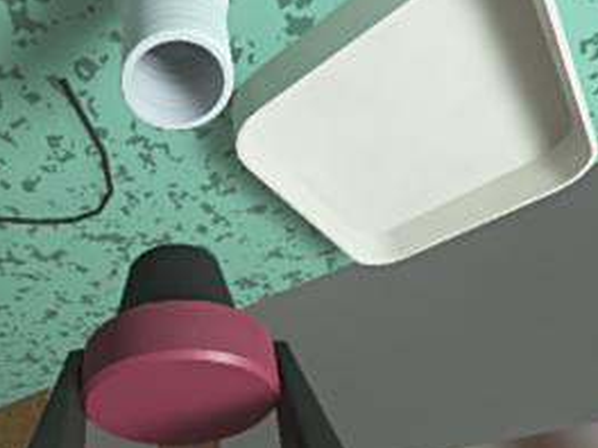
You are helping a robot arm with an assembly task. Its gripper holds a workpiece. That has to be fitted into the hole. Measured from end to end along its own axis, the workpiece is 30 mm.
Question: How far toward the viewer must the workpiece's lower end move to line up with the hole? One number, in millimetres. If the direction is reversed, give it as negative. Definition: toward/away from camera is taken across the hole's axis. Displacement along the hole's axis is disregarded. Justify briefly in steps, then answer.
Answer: Leading end at (174, 275), hole at (177, 85)
Gap along the axis ≈ 58.6 mm
Pushed straight in, it lands at (166, 88)
Its miss has a component of 2.0 px away from the viewer
Scale that way ≈ 3.39 px/mm
Offset = 2.0 / 3.39 = 0.6 mm
Final answer: 0.6
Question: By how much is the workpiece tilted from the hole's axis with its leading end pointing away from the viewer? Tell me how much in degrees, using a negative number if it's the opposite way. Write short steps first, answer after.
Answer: If it were straight, the workpiece would be seen about 56° from end-on
It's seen about 49° from end-on
Its rear end leans 56 - 49 = 7° toward the viewer, so its leading end points away from the viewer
Final answer: 7
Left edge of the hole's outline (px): (129, 87)
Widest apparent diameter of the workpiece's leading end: 93 px
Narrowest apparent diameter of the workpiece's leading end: 61 px
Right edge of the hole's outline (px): (224, 82)
